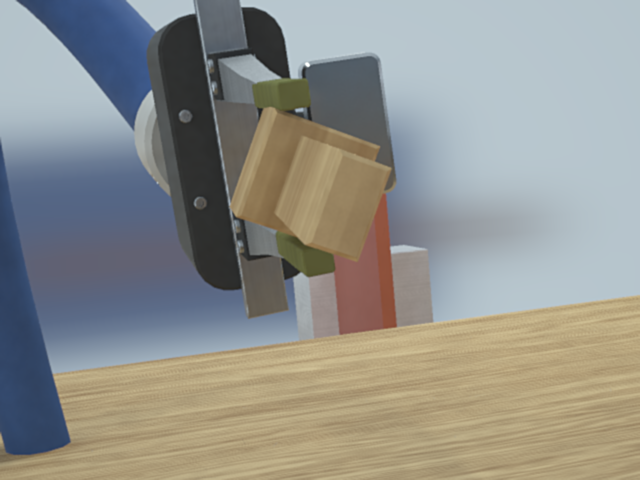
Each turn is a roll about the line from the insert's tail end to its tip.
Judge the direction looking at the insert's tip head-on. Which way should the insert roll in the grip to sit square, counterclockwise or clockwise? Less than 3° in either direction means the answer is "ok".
Counterclockwise
